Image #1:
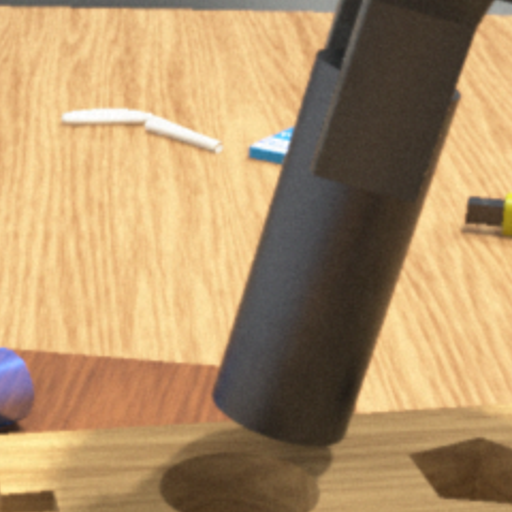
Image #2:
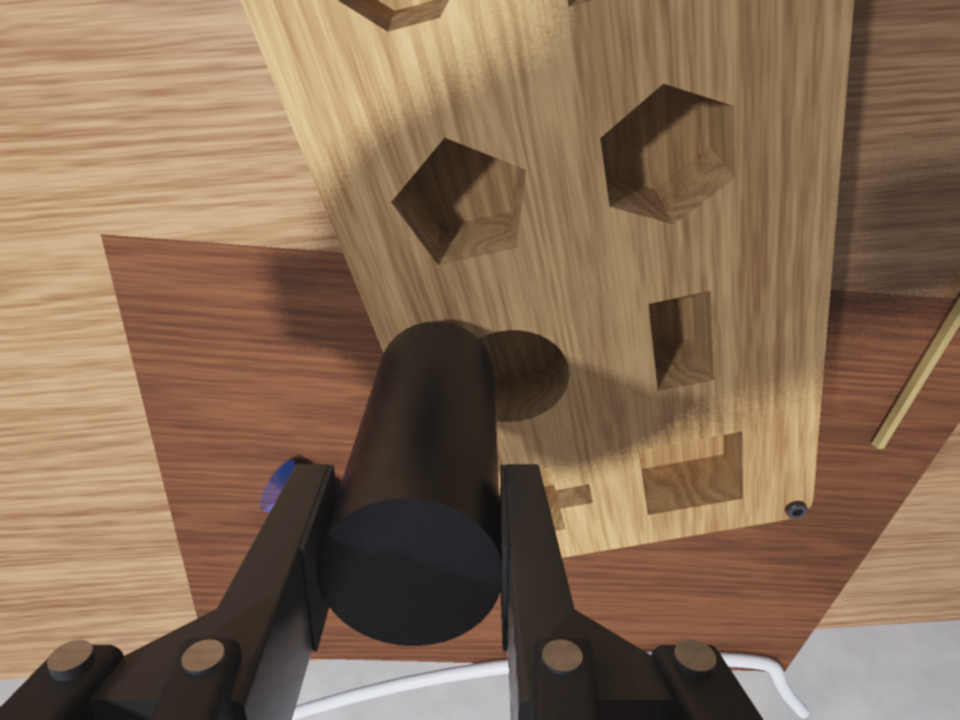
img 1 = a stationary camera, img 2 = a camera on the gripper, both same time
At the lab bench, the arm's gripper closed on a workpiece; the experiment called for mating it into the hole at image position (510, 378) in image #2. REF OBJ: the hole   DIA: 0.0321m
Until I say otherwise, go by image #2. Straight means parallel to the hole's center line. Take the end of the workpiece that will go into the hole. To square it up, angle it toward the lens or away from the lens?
Toward the lens
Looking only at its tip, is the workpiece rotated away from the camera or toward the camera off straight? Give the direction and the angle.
Away from the camera, 13.7°
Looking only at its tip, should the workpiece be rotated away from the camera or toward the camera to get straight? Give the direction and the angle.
Toward the camera, 13.7°
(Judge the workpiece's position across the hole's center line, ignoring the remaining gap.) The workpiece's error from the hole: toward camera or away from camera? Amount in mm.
Toward camera, 8.4 mm.
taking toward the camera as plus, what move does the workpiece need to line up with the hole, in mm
-8.4 mm
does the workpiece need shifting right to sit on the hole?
yes
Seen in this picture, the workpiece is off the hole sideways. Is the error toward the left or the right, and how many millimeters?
Toward the left, 19.3 mm
